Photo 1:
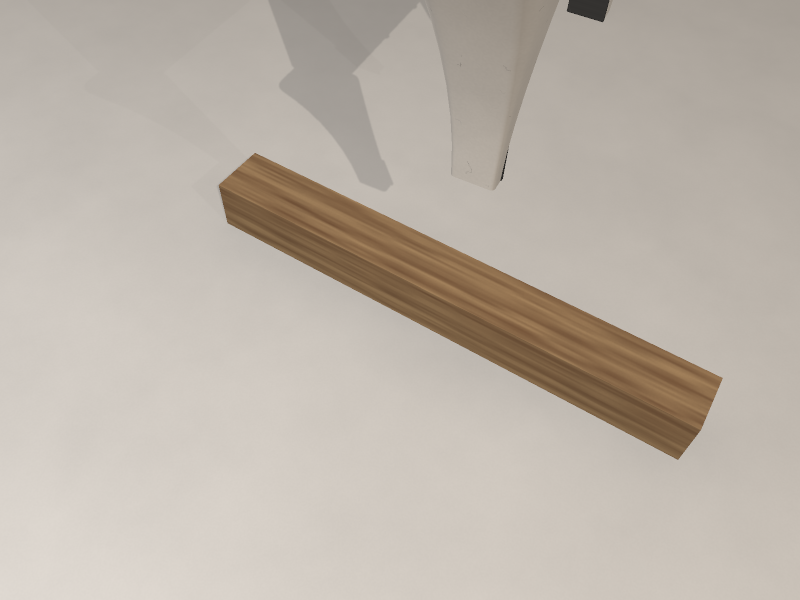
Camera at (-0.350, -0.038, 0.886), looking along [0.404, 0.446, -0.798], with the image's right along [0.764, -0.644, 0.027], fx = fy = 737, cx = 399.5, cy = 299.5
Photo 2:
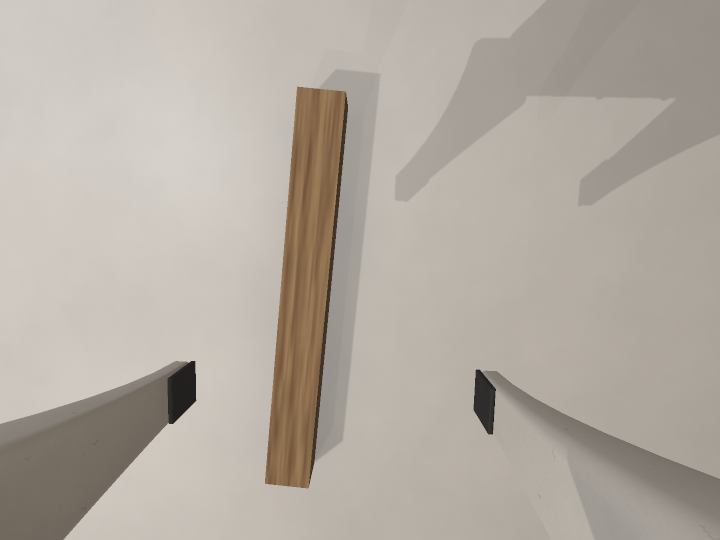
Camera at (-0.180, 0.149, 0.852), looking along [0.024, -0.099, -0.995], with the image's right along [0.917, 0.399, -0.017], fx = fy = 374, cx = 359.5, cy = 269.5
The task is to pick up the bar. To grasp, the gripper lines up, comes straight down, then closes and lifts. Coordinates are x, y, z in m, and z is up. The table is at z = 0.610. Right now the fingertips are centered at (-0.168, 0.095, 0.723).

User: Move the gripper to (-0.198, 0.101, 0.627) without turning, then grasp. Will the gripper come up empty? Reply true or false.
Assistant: false

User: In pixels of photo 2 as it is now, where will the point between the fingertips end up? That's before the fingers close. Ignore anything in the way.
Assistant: (307, 293)

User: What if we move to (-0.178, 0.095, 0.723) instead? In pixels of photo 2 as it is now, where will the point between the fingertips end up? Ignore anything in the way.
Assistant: (308, 374)

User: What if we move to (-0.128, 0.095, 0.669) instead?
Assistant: (417, 372)

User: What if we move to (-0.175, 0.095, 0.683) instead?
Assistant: (329, 344)

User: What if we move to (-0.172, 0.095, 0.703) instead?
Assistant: (329, 360)
